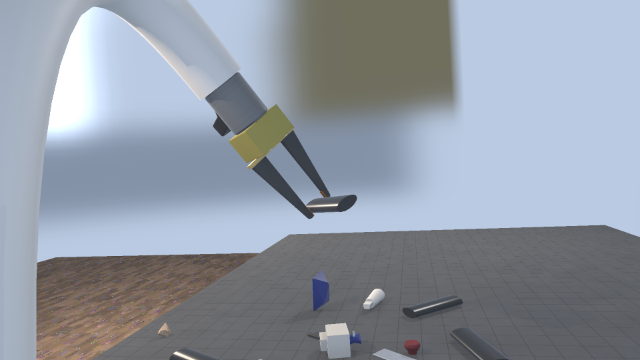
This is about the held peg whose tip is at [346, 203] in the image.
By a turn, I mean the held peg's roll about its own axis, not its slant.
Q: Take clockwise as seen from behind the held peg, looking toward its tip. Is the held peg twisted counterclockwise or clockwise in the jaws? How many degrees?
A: Counterclockwise, 11°
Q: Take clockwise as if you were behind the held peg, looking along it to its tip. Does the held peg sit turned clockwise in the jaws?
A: No
